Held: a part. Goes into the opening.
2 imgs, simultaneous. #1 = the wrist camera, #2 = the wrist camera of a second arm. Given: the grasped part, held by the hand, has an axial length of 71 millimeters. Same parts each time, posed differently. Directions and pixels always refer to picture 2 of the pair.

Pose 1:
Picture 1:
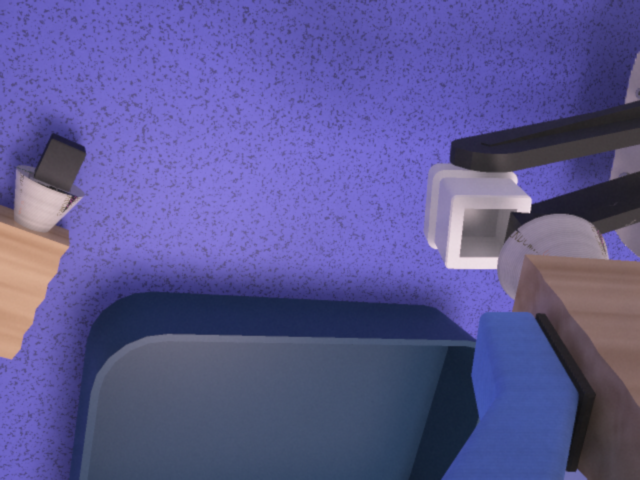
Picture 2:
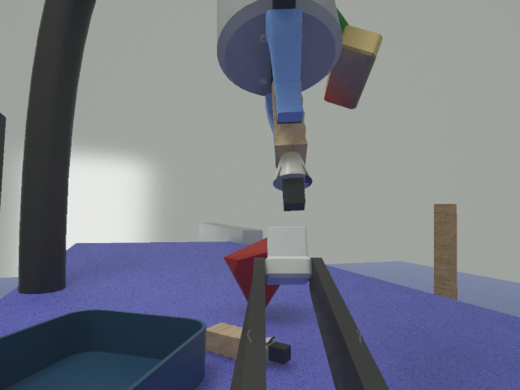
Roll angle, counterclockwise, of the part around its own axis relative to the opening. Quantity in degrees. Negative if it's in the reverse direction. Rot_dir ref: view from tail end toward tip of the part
-3
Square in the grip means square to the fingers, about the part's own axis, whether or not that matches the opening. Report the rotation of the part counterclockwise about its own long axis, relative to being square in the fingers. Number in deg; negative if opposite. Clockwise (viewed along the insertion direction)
-3
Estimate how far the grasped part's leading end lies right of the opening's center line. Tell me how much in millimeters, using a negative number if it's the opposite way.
+4
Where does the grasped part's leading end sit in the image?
x=294, y=207
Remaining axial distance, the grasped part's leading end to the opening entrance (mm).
11 mm

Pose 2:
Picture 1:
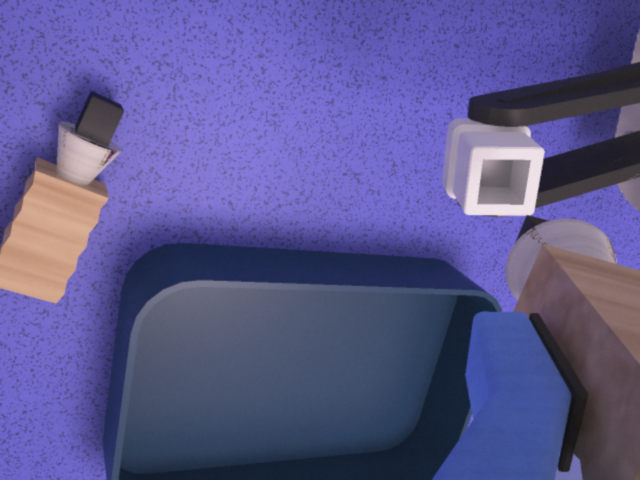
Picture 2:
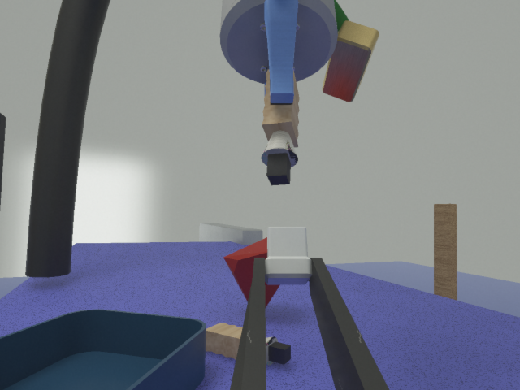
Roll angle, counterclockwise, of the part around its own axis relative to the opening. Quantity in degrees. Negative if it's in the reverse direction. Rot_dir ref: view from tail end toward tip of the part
-14
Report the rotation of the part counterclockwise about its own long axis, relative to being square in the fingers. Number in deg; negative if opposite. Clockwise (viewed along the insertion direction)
-14
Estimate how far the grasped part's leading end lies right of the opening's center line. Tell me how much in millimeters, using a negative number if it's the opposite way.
-3
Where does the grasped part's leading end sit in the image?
x=278, y=180
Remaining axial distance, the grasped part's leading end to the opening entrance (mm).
29 mm
